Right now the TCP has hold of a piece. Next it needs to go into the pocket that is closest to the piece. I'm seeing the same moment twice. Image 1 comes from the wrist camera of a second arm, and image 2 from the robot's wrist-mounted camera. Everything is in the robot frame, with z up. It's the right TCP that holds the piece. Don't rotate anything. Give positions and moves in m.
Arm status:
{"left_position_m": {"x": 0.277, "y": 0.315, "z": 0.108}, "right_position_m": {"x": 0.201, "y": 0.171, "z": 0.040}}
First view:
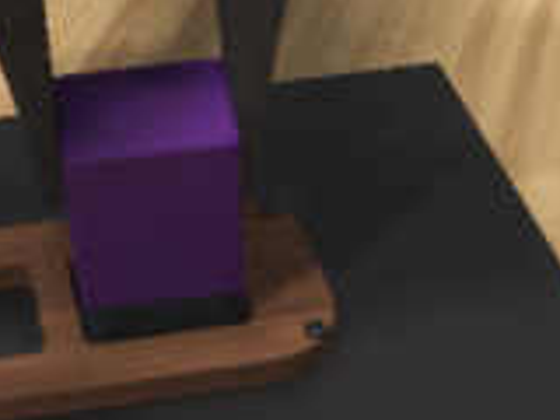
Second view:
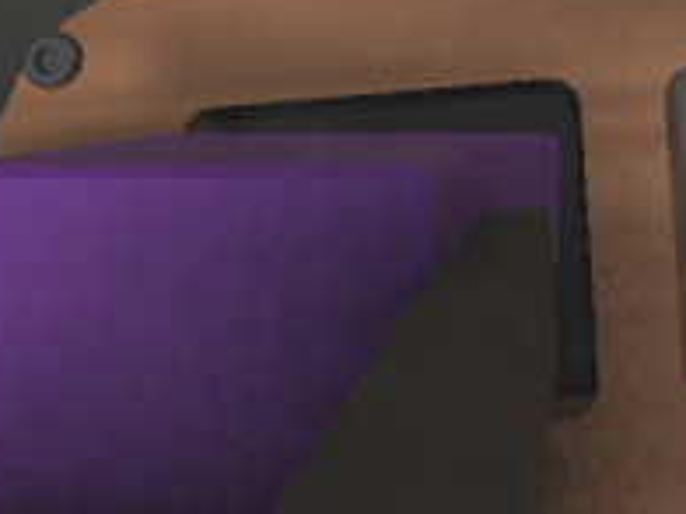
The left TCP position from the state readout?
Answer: {"x": 0.277, "y": 0.315, "z": 0.108}
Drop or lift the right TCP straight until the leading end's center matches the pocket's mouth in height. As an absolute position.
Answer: {"x": 0.201, "y": 0.171, "z": 0.033}
